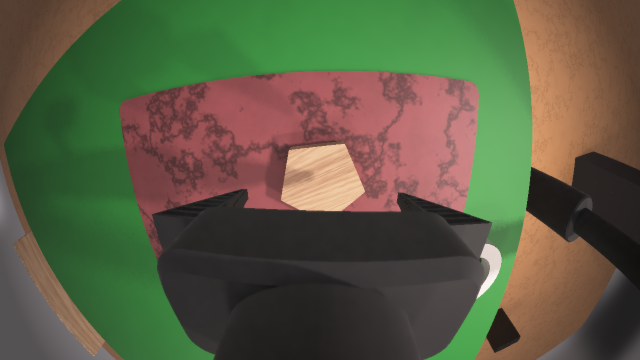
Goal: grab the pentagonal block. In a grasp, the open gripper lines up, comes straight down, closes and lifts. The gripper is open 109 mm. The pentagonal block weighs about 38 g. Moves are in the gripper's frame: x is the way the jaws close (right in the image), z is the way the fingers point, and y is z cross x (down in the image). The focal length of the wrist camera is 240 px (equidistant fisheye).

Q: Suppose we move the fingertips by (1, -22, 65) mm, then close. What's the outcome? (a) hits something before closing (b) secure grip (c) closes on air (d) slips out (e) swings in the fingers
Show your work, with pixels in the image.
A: Open fingertips: (267, 146) and (382, 149)
Their height above the table: 3 mm
Way in: clear.
The fingers overlap it by 11 mm from their tips.
Width at the pads: 53 mm
Once gripped, the pads press on it about 20° from head-on.
Weight: about 38 g
Center of mass: (321, 180), 33 mm horizontally from the middle of where it's gripped
The pads can hold that.
Answer: b

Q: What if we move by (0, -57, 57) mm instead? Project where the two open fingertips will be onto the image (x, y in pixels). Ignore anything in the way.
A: (263, 110) and (385, 113)

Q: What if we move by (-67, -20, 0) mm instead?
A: (169, 167) and (305, 169)

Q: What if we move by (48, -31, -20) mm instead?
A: (311, 161) and (474, 167)

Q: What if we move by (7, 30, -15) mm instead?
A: (255, 241) and (405, 243)

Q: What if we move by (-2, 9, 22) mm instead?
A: (254, 193) and (386, 196)

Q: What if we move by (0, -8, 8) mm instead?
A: (250, 180) and (395, 184)

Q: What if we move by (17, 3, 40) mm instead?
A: (279, 180) and (402, 183)
